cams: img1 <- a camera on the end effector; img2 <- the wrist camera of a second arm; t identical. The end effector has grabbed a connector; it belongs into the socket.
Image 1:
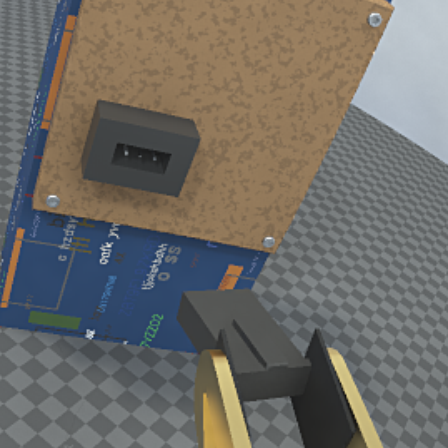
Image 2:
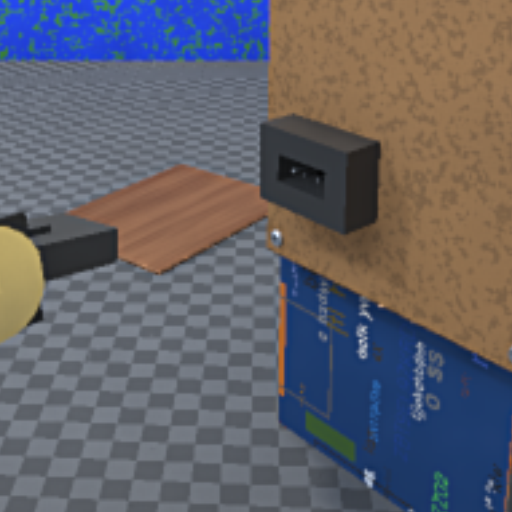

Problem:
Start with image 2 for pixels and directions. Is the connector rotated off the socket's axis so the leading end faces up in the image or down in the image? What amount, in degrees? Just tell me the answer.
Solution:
down, 4°
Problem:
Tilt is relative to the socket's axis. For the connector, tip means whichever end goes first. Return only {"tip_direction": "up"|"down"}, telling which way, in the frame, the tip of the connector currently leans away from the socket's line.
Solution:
{"tip_direction": "down"}
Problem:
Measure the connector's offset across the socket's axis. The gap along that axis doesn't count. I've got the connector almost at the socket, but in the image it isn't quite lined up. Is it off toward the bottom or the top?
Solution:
top
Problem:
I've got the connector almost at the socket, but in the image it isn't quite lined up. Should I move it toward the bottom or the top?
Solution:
bottom
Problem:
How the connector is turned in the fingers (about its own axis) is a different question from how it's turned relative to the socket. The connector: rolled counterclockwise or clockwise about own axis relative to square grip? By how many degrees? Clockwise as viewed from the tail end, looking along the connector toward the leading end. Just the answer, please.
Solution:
clockwise, 6°
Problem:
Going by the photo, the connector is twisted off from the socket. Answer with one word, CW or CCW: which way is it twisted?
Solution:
CCW
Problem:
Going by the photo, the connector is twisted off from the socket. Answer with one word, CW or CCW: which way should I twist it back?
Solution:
CW
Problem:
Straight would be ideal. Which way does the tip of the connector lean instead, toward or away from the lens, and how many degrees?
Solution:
Away from the lens, 15°
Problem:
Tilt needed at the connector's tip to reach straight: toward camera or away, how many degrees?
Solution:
Toward, 15°
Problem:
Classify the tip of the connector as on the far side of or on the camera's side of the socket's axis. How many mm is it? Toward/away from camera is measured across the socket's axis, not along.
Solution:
camera's side, 8.8 mm
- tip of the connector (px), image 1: (212, 302)
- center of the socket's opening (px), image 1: (141, 158)
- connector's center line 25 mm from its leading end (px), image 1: (267, 379)
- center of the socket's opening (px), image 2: (300, 176)
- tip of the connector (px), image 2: (90, 236)
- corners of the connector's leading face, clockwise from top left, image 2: (64, 212), (119, 227), (118, 262), (63, 245)
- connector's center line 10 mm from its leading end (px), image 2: (51, 245)
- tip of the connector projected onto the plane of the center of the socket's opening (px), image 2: (321, 161)
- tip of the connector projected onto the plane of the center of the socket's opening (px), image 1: (169, 146)
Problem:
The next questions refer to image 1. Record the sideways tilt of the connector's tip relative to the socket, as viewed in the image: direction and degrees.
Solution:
Left, 15°
